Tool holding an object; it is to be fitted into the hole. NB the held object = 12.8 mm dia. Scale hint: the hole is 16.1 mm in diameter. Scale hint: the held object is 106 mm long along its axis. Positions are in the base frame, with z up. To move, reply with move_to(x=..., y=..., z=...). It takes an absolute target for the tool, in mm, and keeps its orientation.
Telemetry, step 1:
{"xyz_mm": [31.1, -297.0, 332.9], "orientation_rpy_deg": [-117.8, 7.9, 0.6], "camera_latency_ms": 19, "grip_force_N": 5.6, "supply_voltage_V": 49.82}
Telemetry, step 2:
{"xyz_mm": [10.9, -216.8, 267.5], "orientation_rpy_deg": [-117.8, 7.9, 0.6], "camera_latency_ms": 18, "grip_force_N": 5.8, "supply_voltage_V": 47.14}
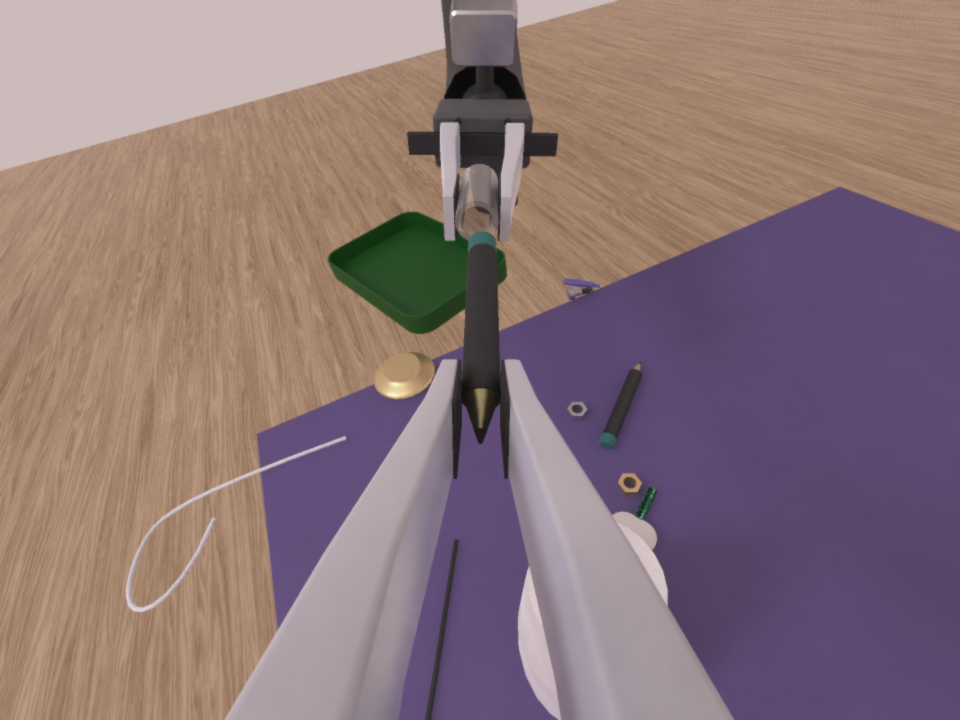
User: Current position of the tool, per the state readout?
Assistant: [10.9, -216.8, 267.5]
